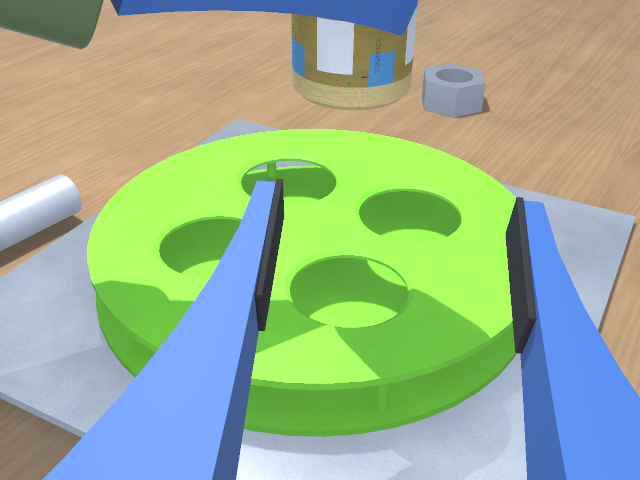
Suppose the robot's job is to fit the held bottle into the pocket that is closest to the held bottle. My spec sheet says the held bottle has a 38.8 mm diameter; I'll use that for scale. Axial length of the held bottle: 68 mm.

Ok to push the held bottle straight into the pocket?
Yes. It's lined up and straight, so push it straight in.

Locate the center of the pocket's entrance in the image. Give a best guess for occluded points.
x=349, y=285

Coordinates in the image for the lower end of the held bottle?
x=351, y=88

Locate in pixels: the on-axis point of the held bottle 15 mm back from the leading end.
x=352, y=44

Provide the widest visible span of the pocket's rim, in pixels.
119 px

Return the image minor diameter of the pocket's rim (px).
72 px

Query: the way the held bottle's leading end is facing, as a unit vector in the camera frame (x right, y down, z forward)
[-0.01, 0.83, 0.56]

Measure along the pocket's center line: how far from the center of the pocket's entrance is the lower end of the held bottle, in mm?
80.1 mm

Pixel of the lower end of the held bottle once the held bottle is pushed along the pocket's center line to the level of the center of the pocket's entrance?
x=344, y=282
